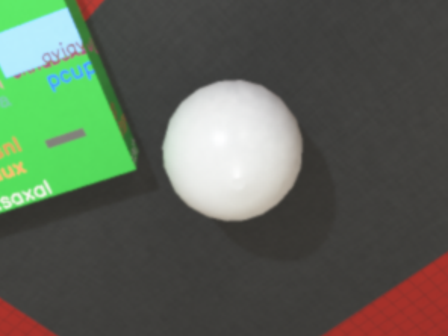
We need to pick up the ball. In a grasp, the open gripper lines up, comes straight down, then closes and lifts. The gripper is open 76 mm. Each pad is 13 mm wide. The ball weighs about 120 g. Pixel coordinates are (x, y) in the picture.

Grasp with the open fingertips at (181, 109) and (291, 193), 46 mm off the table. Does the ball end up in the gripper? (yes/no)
yes
